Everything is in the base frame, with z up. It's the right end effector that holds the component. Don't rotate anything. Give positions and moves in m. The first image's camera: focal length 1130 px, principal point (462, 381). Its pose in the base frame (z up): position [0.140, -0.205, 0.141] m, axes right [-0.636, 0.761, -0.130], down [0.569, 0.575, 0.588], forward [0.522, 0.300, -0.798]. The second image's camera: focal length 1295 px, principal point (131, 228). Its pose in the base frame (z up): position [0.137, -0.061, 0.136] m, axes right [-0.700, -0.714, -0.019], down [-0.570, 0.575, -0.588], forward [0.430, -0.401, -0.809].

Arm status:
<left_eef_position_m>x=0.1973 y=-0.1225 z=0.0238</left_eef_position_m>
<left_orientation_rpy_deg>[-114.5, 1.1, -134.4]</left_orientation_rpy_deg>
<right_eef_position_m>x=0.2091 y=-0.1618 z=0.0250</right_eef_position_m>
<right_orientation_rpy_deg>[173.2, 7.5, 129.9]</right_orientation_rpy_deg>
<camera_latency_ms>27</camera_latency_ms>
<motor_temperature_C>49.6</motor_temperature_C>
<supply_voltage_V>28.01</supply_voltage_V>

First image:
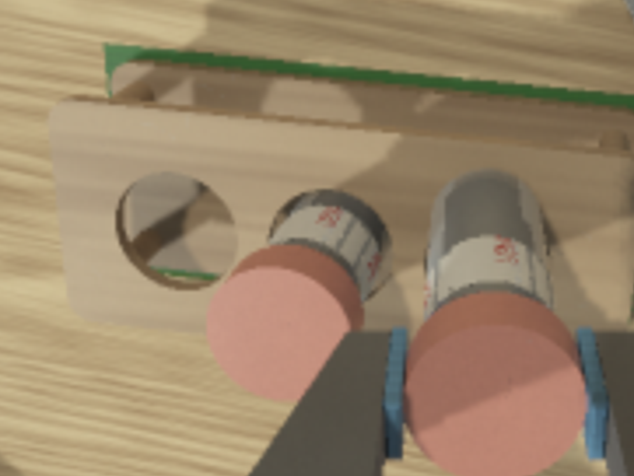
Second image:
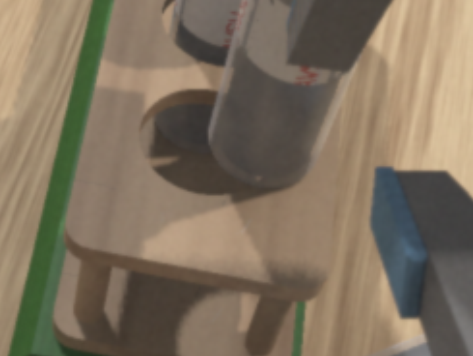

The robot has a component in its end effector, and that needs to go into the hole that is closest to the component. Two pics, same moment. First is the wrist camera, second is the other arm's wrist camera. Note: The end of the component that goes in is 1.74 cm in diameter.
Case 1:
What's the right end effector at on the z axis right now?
0.0250
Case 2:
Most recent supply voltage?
28.01 V
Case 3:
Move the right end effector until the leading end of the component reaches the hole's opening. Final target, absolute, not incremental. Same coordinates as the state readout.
x=0.2155 y=-0.1558 z=0.0251
